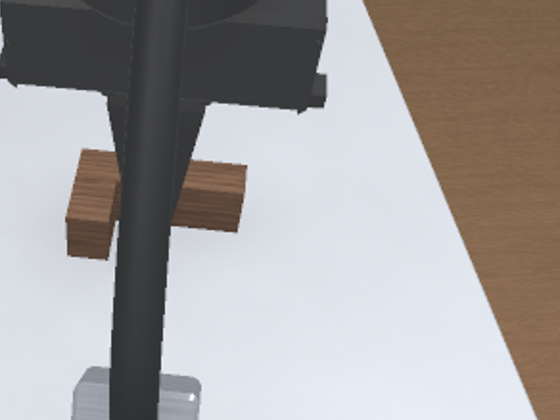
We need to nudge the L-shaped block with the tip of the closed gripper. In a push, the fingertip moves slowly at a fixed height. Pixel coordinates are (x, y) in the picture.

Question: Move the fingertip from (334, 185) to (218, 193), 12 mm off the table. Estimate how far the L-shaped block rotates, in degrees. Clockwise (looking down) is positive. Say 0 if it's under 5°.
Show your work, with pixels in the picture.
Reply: In the picture, it goes mostly left.
The center of mass is at (143, 197).
The push's line passes through the center of mass.
Pushing left, through the center of mass, slides it with almost no turn.
Answer: 0
